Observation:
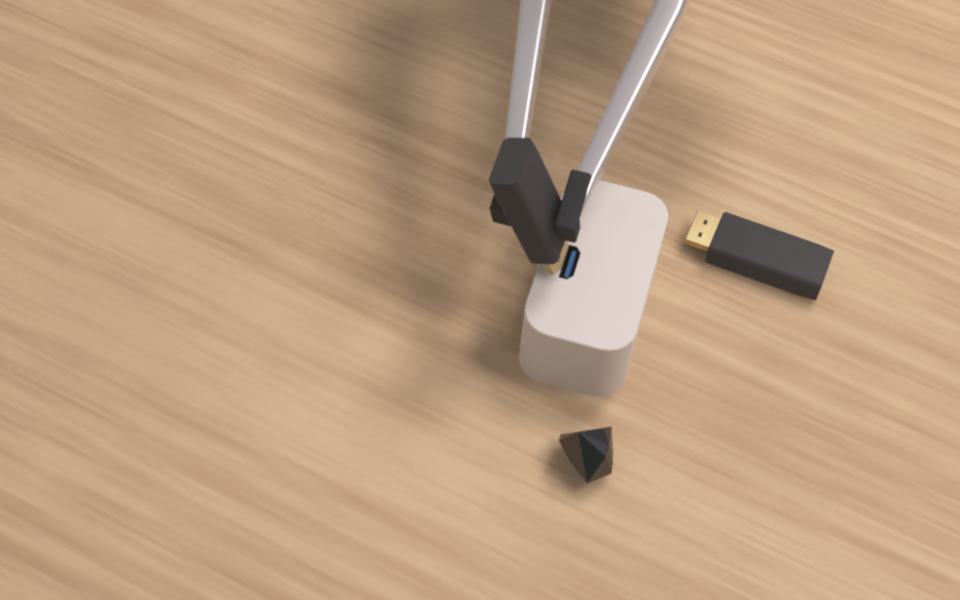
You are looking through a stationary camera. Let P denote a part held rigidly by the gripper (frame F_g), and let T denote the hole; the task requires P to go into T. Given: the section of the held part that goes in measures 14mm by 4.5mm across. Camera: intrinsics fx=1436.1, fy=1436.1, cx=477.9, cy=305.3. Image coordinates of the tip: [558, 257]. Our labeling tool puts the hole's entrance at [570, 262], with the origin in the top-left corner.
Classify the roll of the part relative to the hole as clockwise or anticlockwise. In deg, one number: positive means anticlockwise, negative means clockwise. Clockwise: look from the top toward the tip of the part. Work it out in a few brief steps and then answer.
Across its tip, its midline runs from [552, 257] to [564, 257]
Matched to the hole, that would run from [552, 257] to [565, 257]
So it's rolled about 1° clockwise
Answer: -1
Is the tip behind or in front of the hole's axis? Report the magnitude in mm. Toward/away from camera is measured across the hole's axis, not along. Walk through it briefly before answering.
Tip at [558, 257], hole at [570, 262]
Gap along the axis ≈ 3.2 mm
Pushed straight in, it lands at [557, 263]
Its miss has a component of 2.5 px toward the viewer
Scale that way ≈ 2.42 px/mm
Offset = 2.5 / 2.42 = 1.0 mm
Answer: 1.0 mm in front
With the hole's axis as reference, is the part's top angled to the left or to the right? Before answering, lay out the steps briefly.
Tip at [558, 257]
50 mm back along its center line: [510, 161]
If it were straight, that would be at [572, 160]
The difference has a component of 61.4 px to the left
At about 3.3 px/mm, that's 61.4 / 3.3 = 18.6 mm
Its top leans asin(18.6 / 50) = 22° that way, so its tip points to the right
Answer: Left
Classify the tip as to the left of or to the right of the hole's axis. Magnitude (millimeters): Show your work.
Tip at [558, 257], hole at [570, 262]
Gap along the axis ≈ 3.2 mm
Pushed straight in, it lands at [557, 263]
Its miss has a component of 12.4 px to the left
Scale that way ≈ 3.01 px/mm
Offset = 12.4 / 3.01 = 4.1 mm
Answer: 4.1 mm left
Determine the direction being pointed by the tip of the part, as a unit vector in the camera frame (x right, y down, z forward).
[0.33, 0.56, 0.76]
